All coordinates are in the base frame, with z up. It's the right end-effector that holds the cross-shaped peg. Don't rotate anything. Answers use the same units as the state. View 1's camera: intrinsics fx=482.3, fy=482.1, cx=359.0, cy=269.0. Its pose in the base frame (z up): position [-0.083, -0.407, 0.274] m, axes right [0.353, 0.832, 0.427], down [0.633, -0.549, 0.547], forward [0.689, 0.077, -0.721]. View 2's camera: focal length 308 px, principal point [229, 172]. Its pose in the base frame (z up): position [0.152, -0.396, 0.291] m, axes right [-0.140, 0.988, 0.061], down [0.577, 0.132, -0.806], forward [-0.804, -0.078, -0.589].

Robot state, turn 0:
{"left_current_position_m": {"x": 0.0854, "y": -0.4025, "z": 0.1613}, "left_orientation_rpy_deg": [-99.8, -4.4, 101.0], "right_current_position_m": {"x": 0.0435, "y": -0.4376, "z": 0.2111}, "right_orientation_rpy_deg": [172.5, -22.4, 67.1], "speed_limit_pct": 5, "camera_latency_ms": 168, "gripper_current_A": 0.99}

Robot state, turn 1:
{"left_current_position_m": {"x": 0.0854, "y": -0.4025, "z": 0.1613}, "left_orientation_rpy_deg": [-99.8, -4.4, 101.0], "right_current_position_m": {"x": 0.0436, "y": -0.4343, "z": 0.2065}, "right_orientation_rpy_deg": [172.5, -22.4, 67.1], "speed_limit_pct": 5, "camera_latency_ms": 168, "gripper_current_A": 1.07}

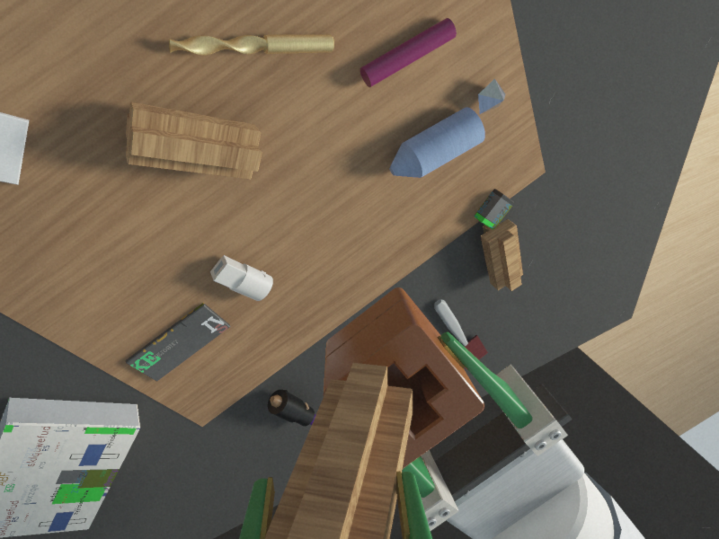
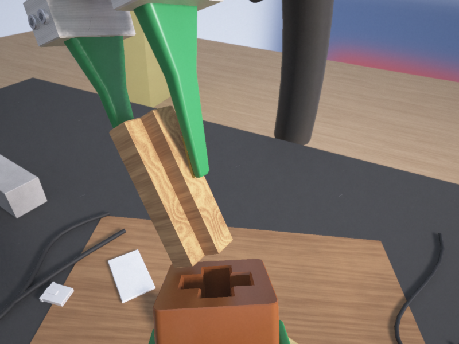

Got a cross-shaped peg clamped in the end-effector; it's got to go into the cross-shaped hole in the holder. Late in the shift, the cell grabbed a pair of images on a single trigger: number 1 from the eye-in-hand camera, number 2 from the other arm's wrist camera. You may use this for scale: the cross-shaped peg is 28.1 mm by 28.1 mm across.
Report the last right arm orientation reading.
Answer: [172.5, -22.4, 67.1]

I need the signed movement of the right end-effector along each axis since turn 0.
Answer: {"x": 0.0001, "y": 0.0033, "z": -0.0046}

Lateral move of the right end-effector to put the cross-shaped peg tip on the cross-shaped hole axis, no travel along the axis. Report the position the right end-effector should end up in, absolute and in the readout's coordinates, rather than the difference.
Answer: {"x": 0.0538, "y": -0.4272, "z": 0.2140}

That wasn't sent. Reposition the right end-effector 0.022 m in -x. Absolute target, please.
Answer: {"x": 0.0216, "y": -0.4343, "z": 0.2065}
